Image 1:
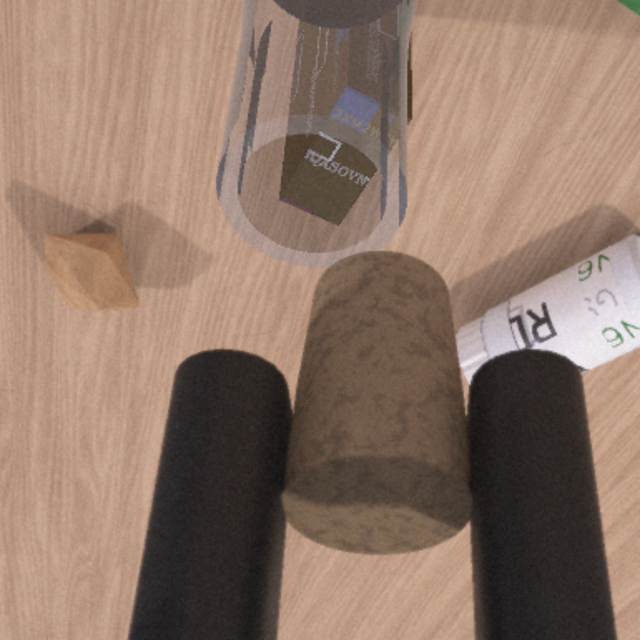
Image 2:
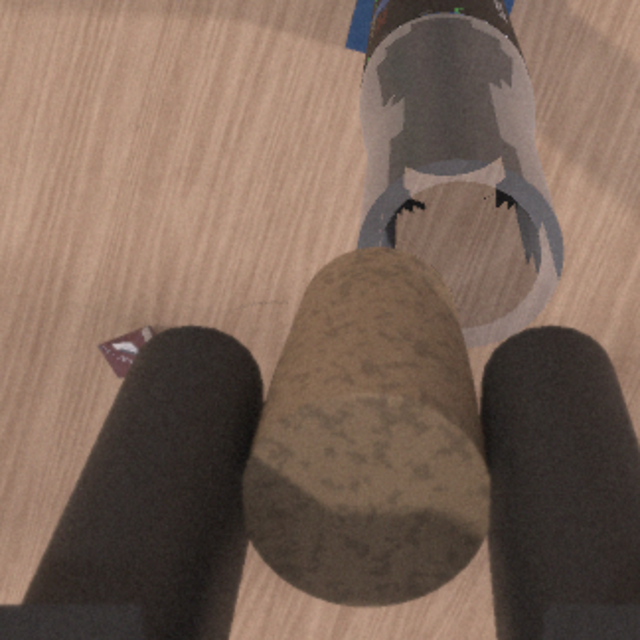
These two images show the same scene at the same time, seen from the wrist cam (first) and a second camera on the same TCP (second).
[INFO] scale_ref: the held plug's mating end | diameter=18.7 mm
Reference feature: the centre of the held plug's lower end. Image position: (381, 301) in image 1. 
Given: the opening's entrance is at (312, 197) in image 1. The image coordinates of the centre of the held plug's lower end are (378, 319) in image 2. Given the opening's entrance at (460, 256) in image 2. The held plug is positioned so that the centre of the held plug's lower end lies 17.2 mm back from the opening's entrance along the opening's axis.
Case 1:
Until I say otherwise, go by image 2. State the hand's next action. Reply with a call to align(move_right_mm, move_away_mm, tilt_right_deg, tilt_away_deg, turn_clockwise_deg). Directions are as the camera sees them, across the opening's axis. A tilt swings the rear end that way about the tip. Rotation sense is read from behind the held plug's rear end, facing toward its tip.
align(9.2, 1.4, 0, 0, 0)
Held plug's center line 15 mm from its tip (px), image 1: (379, 400)
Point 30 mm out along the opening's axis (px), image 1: (297, 377)
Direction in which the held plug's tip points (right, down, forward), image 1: [0.00, -0.83, 0.55]
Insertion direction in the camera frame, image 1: [0.00, -0.83, 0.55]
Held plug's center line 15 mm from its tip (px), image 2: (373, 401)
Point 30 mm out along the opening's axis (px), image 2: (473, 399)
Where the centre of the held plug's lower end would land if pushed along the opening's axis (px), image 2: (382, 247)
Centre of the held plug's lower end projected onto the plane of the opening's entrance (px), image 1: (383, 204)
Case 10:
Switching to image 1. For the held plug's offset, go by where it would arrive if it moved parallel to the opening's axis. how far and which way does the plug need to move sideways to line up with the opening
9 mm left
